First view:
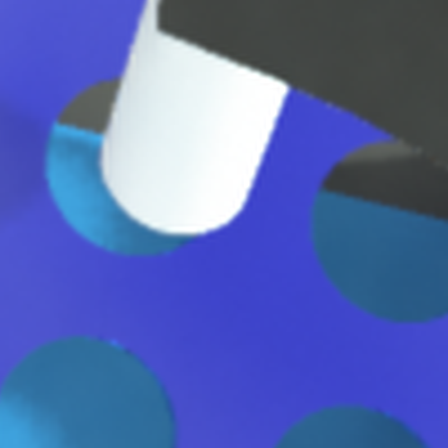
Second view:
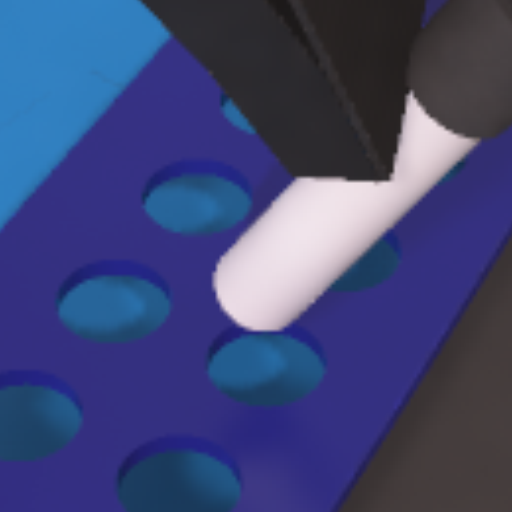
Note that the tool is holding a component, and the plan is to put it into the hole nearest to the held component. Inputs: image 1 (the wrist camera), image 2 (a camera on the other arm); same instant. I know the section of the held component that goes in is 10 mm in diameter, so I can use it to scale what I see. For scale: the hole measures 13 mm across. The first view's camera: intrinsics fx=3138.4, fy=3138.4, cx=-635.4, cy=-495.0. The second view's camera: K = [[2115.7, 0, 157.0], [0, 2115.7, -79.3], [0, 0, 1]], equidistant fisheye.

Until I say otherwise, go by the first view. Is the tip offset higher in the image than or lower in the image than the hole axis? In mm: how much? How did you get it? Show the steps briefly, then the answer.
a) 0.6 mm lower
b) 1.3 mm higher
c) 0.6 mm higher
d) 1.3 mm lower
Tip at x=171, y=176, hole at x=136, y=165
Gap along the axis ≈ 11.3 mm
Pushed straight in, it lands at x=148, y=183
Its miss has a component of 18.1 px toward the bottom of the picture
Scale that way ≈ 13.97 px/mm
Offset = 18.1 / 13.97 = 1.3 mm
So: d
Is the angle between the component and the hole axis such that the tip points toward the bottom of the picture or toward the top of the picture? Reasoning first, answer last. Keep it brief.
Tip at x=171, y=176
10 mm back along its center line: x=198, y=97
If it were straight, that would be at x=193, y=169
The difference has a component of 73.5 px toward the top of the picture
At about 15.22 px/mm, that's 73.5 / 15.22 = 4.8 mm
Its rear end leans asin(4.8 / 10) = 29° that way, so its tip points toward the bottom of the picture
So: down
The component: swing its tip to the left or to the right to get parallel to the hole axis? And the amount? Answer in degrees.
right, 5°
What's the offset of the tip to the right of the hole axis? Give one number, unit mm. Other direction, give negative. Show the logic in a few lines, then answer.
Tip at x=171, y=176, hole at x=136, y=165
Gap along the axis ≈ 11.3 mm
Pushed straight in, it lands at x=148, y=183
Its miss has a component of 10.9 px to the right
Scale that way ≈ 13.91 px/mm
Offset = 10.9 / 13.91 = 0.8 mm
So: 0.8
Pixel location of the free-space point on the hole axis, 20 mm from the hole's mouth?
x=176, y=150
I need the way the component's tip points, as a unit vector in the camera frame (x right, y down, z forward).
[0.00, 0.69, 0.73]
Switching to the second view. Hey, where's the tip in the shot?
x=253, y=293
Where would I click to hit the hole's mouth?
x=266, y=361
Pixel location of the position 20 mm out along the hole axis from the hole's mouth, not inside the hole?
x=268, y=231
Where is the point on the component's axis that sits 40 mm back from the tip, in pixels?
x=452, y=91
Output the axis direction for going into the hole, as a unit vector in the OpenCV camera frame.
[0.02, 0.80, 0.59]
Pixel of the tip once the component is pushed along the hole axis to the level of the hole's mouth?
x=252, y=364
